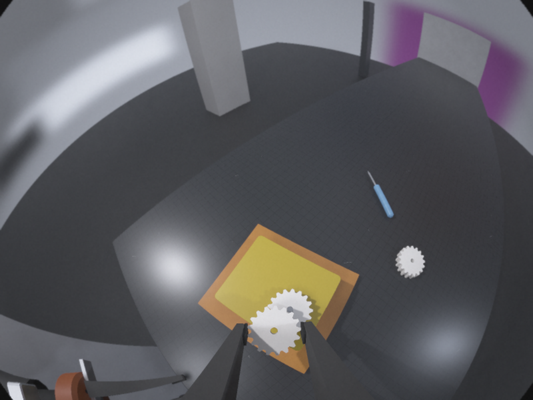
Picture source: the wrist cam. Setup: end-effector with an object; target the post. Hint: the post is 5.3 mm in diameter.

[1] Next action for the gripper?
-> Swing the object's back end 3° left and 3° toward the top of the picture, pivoting on its bottom. Shift the object 12.8 mm right and 17.2 mm toward the top of the picture. Then guide it straight on.
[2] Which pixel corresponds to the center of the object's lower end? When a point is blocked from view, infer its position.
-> x=274, y=330
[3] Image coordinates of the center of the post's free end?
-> x=289, y=309
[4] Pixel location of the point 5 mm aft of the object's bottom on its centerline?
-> x=274, y=330
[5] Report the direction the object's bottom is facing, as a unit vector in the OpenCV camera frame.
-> [0.05, 0.55, 0.83]
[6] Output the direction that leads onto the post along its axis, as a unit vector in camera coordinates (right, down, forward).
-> [0.10, 0.59, 0.80]
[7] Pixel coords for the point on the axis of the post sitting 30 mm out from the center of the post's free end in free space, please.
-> x=290, y=305
